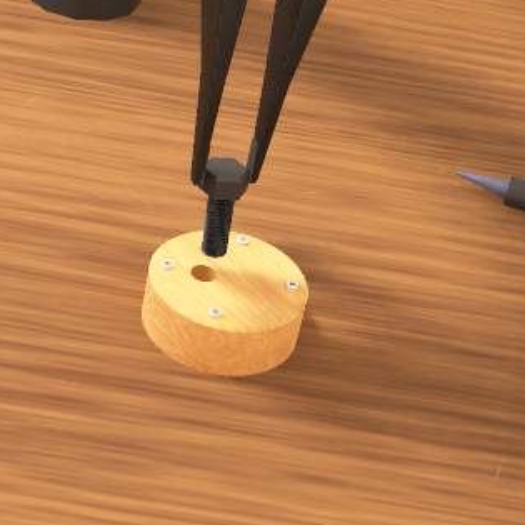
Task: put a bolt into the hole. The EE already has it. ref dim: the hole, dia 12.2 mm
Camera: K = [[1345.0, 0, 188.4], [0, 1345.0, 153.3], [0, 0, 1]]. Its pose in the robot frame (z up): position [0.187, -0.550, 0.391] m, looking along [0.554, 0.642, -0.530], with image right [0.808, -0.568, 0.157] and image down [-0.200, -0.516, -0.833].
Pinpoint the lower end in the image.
(213, 250)
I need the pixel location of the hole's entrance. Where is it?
(203, 273)
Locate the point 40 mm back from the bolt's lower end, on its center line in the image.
(224, 175)
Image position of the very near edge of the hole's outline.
(201, 281)
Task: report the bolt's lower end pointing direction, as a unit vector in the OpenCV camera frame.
[-0.11, 0.85, 0.52]
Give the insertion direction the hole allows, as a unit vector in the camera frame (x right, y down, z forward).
[-0.16, 0.83, 0.53]
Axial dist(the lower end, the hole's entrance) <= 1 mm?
No
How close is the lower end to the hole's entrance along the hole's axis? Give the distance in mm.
12.2 mm
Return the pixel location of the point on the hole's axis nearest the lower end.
(208, 251)
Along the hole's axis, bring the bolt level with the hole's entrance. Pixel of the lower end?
(209, 272)
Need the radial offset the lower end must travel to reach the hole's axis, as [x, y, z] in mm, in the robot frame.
[-2.9, 0.4, 0.0]
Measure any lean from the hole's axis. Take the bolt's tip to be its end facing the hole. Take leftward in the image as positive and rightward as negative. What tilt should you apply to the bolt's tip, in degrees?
3°
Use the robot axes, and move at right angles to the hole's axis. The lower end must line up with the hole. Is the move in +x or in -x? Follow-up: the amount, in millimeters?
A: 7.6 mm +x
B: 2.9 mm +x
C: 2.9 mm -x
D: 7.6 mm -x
C
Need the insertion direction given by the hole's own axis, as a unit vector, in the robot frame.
[0.00, 0.00, -1.00]
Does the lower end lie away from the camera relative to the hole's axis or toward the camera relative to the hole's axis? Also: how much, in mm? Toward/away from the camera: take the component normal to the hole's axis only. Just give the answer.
Away, 1.7 mm
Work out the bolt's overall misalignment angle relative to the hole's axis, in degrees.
3°
